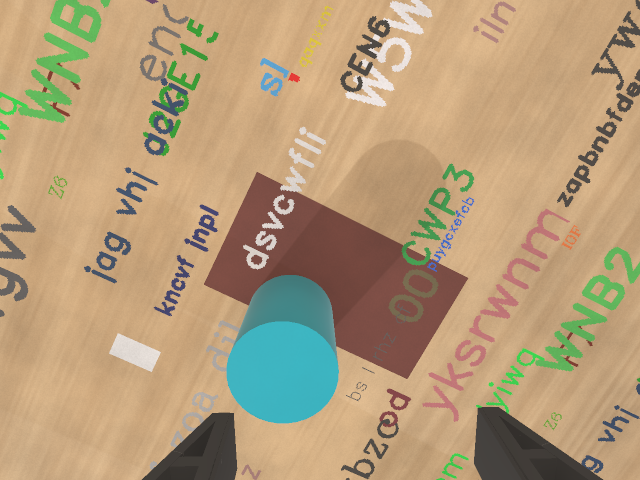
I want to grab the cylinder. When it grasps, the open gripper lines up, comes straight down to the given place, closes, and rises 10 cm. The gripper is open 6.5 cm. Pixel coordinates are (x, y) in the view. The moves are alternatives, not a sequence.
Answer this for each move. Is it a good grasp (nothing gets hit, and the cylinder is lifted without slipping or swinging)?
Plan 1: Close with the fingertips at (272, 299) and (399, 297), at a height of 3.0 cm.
No.
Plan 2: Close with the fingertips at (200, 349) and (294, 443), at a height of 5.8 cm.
No.
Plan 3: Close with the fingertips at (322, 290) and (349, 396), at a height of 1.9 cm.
No.
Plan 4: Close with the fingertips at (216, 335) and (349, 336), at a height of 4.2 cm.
Yes.
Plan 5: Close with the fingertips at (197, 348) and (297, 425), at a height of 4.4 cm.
No.
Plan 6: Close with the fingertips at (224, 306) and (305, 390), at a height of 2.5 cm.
Yes.
